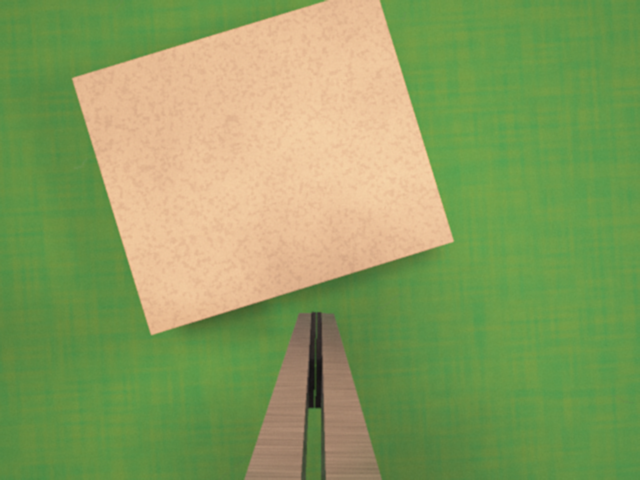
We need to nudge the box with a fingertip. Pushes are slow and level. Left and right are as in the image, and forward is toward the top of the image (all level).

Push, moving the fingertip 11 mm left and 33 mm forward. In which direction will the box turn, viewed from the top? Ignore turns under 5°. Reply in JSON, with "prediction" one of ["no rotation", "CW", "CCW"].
{"prediction": "no rotation"}

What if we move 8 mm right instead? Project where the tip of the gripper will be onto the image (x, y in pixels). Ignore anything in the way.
(335, 332)
